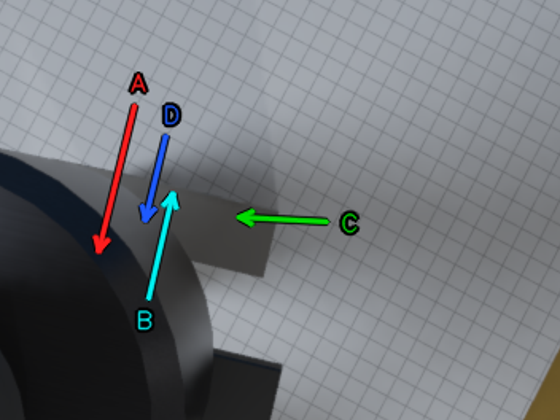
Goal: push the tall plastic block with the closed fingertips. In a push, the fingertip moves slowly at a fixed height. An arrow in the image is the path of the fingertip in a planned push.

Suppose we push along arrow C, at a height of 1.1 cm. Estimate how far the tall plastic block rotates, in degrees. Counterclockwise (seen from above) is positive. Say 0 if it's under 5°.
0
